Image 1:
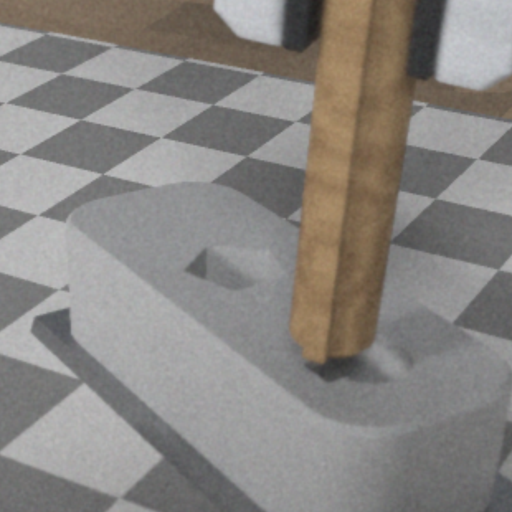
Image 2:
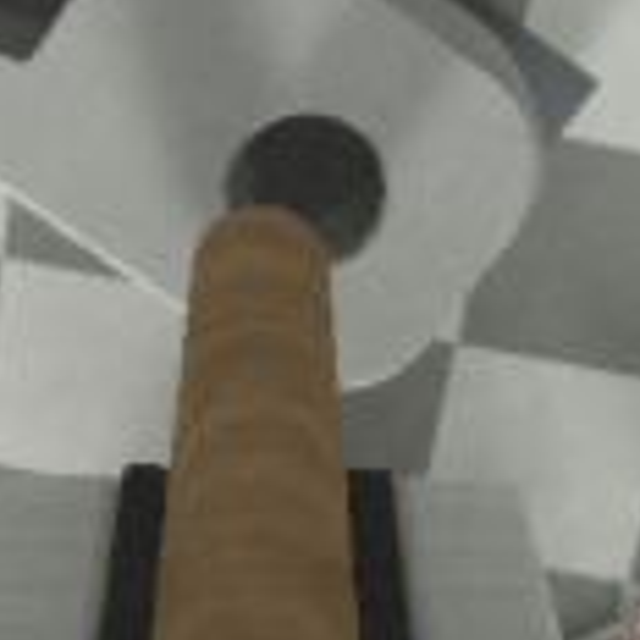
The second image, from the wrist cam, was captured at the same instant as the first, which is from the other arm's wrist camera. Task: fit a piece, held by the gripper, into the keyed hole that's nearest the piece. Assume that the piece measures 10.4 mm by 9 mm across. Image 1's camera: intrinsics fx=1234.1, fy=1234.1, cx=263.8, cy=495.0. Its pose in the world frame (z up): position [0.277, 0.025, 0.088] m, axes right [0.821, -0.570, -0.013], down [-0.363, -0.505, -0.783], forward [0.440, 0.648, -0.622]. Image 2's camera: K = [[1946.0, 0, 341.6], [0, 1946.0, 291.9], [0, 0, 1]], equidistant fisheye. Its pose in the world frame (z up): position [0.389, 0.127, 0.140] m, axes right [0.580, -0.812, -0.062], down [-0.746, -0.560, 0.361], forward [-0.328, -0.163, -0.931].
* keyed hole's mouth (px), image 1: (366, 356)
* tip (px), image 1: (331, 336)
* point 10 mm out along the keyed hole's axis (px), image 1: (376, 272)
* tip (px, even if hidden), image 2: (260, 268)
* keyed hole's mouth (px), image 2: (308, 189)
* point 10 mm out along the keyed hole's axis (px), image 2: (302, 231)
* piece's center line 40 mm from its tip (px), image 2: (256, 571)
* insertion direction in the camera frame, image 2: [0.02, -0.31, 0.95]
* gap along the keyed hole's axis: 4.0 mm
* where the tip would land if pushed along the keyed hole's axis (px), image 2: (263, 250)
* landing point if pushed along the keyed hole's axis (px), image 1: (328, 369)
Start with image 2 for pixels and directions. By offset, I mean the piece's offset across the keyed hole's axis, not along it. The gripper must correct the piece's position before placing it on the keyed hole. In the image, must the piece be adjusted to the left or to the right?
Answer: To the right
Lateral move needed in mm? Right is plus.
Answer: 2.2 mm
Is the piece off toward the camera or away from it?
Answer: away
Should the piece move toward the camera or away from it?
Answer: toward
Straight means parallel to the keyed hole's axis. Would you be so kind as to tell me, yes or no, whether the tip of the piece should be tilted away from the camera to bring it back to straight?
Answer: Yes
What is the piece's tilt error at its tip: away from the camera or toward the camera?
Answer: The tip is off by 3° toward the camera.
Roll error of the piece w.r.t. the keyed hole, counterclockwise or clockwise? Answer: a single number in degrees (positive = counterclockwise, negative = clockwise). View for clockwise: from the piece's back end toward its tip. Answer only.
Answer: 34
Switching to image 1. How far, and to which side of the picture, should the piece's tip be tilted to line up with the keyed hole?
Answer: 2° to the right
